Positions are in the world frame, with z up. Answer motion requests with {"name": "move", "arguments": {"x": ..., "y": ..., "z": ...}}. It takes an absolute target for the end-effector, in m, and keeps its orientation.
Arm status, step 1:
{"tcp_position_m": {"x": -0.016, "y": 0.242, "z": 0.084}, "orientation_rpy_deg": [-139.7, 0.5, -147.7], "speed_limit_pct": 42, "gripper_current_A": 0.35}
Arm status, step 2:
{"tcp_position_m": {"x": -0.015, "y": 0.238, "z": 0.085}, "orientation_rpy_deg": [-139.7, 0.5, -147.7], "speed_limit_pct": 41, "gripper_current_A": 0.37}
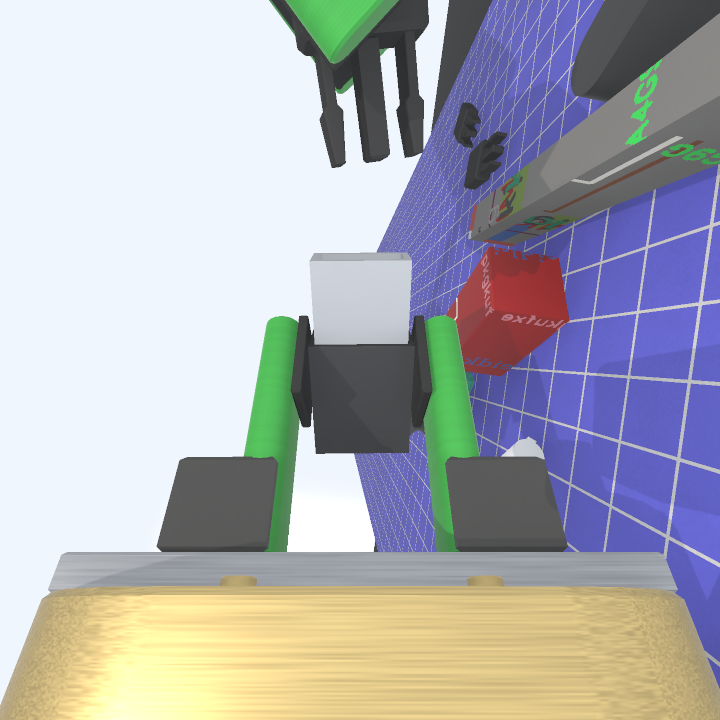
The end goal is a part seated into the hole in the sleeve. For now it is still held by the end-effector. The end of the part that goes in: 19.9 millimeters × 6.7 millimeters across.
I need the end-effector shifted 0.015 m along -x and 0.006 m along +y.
{"name": "move", "arguments": {"x": -0.030, "y": 0.244, "z": 0.085}}
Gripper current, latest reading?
0.37 A
